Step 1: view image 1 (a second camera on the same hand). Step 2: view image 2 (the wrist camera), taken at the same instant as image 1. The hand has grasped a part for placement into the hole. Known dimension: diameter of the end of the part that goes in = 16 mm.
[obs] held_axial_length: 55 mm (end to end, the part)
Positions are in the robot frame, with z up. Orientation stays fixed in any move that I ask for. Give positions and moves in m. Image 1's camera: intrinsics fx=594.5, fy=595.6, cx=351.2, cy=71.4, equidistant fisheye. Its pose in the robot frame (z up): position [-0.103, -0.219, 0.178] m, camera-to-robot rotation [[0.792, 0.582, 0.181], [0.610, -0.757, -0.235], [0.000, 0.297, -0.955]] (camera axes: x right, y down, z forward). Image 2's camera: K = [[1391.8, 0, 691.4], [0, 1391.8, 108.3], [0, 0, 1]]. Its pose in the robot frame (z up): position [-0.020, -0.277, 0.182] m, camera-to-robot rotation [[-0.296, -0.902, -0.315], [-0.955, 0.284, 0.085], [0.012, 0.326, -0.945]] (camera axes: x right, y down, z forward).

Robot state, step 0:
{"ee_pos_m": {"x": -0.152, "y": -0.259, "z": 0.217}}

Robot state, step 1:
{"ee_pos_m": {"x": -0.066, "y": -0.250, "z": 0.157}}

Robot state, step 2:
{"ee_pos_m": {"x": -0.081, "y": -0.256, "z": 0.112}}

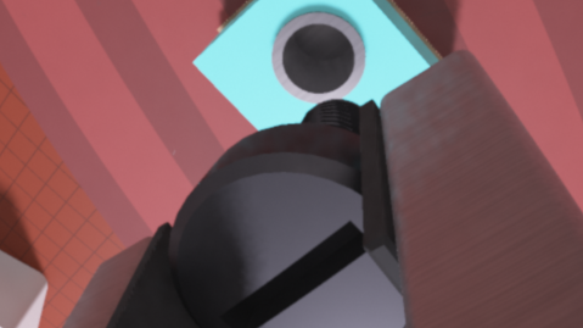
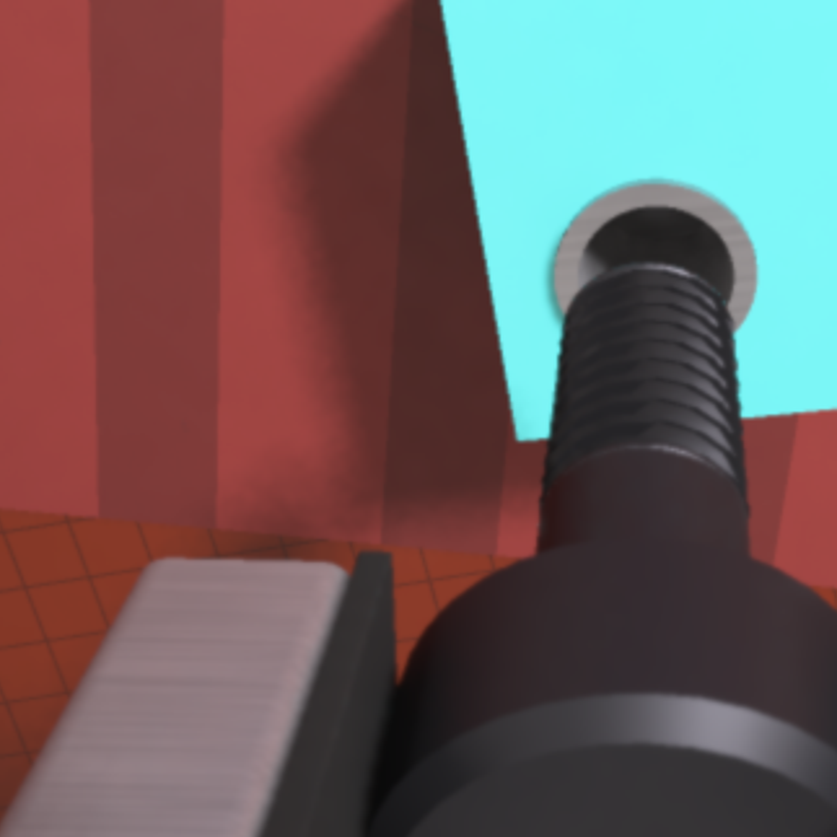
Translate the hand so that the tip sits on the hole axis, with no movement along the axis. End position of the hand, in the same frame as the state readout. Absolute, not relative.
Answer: {"x": -0.090, "y": -0.254, "z": 0.112}
